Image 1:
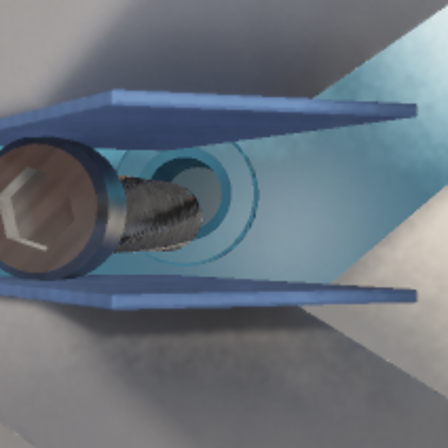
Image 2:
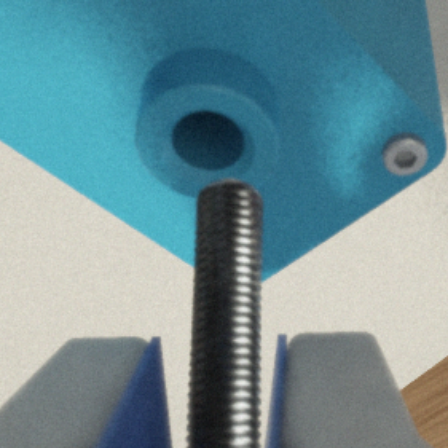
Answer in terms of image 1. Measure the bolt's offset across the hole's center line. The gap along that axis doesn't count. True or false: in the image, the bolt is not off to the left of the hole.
False
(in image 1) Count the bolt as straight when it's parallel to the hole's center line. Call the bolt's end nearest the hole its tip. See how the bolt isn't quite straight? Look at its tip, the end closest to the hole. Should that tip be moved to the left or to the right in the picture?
Left
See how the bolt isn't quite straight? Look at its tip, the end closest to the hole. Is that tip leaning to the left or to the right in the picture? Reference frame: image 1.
Right
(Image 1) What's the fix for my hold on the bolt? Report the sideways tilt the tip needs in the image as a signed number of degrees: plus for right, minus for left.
-10°
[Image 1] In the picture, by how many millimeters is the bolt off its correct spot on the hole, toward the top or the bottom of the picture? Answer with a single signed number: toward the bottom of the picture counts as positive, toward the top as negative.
+2.9 mm
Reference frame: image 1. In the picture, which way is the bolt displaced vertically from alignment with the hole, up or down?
Down
